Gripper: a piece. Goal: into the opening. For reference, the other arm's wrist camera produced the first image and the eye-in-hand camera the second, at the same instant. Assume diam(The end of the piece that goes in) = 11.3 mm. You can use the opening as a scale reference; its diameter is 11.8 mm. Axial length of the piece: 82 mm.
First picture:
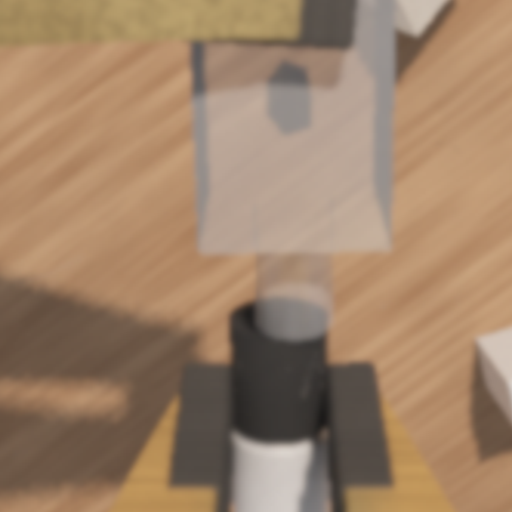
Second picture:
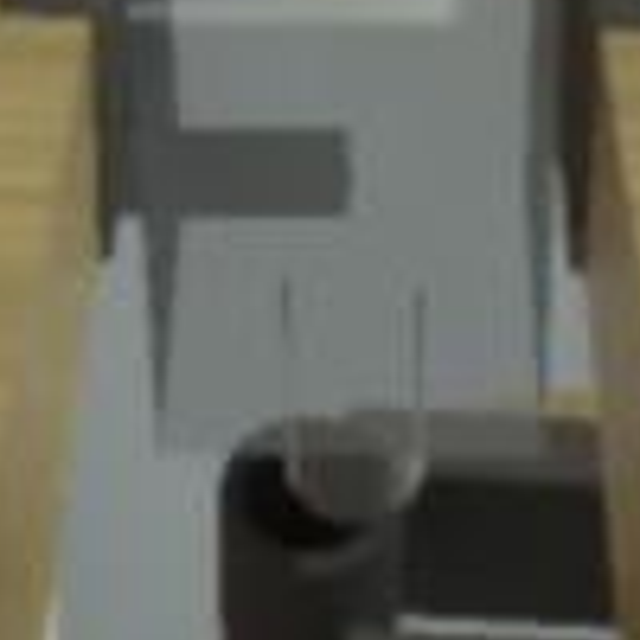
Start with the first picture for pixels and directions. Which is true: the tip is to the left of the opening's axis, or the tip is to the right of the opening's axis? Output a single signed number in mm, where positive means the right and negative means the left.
2

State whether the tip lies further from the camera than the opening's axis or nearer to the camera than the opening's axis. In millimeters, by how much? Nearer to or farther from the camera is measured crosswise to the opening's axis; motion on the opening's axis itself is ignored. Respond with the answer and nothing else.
4 mm nearer

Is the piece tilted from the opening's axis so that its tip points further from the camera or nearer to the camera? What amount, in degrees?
2° nearer

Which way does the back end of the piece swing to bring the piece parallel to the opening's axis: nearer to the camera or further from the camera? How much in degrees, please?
2° nearer

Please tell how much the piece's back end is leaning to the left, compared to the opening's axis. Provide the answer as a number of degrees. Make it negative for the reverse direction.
0

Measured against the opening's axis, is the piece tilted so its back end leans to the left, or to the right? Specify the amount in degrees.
0°
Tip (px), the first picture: x=294, y=325
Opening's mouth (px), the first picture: x=278, y=317
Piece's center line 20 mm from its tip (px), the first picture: x=292, y=200
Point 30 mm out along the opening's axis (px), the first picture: x=276, y=131
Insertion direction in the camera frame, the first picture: [0.02, 0.94, 0.35]
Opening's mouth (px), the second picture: x=310, y=492
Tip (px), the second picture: x=354, y=467
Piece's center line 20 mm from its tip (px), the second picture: x=351, y=296
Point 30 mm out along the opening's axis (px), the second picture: x=313, y=227
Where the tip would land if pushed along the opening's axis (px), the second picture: x=354, y=470
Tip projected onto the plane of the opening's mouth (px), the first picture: x=294, y=327

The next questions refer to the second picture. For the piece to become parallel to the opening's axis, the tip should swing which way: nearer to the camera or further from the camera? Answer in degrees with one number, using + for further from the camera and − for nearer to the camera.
0
